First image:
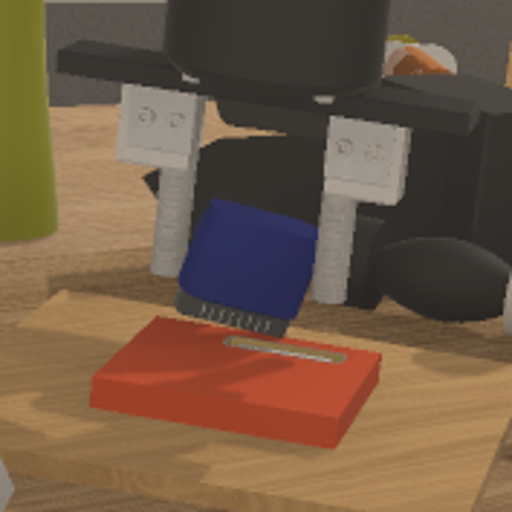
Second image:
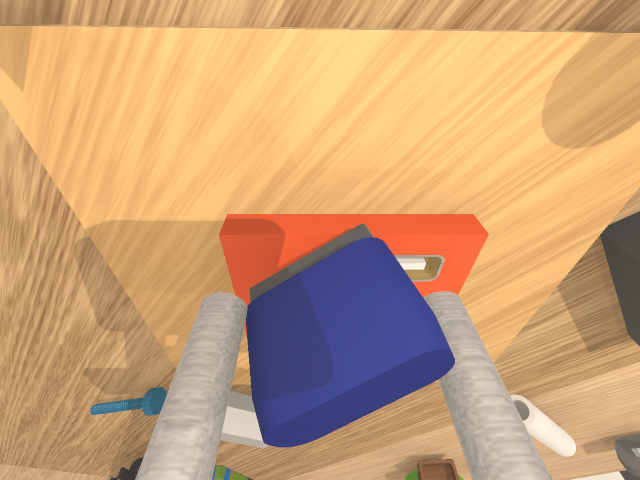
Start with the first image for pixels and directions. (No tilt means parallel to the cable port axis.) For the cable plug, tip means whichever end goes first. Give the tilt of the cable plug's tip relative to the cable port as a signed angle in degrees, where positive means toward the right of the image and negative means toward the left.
-13.9°
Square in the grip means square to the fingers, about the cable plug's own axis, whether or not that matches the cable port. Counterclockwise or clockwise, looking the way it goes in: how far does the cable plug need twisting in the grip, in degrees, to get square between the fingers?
clockwise, 28.0 degrees
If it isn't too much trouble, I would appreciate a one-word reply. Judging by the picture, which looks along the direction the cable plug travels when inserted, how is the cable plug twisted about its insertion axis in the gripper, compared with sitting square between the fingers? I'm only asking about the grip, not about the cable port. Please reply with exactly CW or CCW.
CCW
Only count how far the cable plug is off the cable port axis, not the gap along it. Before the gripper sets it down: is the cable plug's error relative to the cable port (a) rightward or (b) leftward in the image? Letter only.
b
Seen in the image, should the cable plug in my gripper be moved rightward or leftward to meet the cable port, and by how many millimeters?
Rightward, 15 mm
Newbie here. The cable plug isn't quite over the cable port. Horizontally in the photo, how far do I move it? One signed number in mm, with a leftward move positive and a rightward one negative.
-15 mm
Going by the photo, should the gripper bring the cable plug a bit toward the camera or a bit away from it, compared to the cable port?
A bit toward the camera, 8 mm.
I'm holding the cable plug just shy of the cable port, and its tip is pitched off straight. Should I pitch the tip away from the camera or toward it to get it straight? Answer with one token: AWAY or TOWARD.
TOWARD
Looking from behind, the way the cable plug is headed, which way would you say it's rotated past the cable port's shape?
Counterclockwise.
